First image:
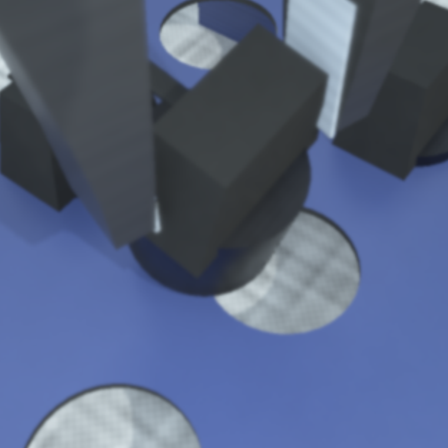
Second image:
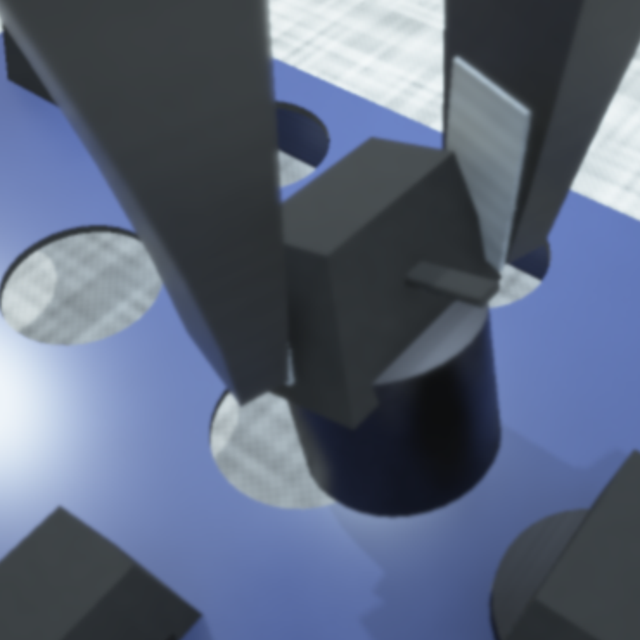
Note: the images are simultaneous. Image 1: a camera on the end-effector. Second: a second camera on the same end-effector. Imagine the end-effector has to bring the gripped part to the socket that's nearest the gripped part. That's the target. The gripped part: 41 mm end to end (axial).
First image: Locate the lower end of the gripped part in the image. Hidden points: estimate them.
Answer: (200, 225)
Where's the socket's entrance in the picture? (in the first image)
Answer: (282, 264)
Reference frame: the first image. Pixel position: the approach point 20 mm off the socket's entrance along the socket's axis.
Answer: (290, 194)
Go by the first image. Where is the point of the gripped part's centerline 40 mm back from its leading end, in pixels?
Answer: (241, 105)
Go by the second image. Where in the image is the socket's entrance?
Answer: (302, 425)
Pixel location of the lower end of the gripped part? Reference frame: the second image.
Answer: (403, 444)
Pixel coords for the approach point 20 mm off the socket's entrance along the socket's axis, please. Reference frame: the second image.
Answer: (293, 342)
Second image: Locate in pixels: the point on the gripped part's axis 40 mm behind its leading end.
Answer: (353, 199)
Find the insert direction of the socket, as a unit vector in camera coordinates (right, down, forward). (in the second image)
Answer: [0.02, 0.60, 0.80]
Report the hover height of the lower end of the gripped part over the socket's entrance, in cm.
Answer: 0.38 cm
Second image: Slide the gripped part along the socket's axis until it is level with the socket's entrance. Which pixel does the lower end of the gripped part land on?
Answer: (402, 458)
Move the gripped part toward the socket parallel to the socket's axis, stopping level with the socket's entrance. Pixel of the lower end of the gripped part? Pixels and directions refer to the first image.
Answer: (201, 238)
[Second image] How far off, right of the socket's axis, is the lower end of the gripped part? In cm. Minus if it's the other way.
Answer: 1.47
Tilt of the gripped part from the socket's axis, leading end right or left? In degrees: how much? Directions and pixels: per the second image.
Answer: right, 9°
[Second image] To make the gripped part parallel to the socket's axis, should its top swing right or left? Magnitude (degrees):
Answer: right, 9°
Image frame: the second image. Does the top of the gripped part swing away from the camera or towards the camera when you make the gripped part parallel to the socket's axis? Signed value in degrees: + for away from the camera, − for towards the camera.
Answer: -13
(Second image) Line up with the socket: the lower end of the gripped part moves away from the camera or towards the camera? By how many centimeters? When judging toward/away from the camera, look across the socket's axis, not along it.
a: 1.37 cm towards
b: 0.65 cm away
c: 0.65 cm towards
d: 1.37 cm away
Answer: b
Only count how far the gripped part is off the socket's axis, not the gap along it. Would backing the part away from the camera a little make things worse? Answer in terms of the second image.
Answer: No
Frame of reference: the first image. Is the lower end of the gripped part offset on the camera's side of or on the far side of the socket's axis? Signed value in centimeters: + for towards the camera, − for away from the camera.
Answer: -0.52
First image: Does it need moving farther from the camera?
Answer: No.
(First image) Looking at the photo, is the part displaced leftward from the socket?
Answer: Yes
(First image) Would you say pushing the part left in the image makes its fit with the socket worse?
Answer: Yes
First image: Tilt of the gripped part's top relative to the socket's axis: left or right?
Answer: right
